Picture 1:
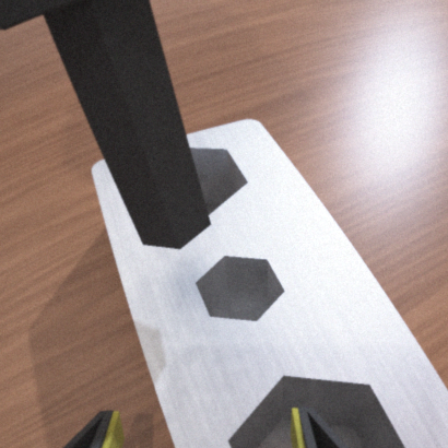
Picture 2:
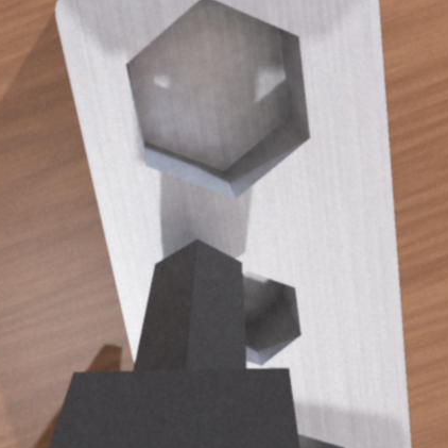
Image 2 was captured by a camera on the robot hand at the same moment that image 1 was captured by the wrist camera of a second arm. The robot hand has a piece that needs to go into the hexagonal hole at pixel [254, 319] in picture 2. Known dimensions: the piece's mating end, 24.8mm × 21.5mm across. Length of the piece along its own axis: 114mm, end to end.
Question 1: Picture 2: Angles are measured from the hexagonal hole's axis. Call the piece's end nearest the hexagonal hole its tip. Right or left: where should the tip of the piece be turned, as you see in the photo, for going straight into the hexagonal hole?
left
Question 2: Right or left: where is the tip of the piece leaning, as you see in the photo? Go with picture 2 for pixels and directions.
right
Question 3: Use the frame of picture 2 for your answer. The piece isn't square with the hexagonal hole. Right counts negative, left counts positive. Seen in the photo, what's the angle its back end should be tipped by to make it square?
-6°
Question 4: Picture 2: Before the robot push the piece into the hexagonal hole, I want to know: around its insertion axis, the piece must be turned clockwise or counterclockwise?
Counterclockwise
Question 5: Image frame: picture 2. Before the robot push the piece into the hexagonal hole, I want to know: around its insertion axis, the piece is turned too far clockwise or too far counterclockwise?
Too far clockwise
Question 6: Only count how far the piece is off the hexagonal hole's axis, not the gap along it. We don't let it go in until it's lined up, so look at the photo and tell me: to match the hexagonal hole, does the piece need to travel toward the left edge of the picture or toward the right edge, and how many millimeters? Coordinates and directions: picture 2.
Toward the right edge, 11.5 mm
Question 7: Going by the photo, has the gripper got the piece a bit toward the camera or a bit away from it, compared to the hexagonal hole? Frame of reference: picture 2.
A bit toward the camera, 20.2 mm.
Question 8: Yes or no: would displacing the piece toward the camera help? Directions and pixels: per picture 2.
No
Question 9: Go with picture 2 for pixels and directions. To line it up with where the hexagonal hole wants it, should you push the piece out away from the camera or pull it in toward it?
Push out
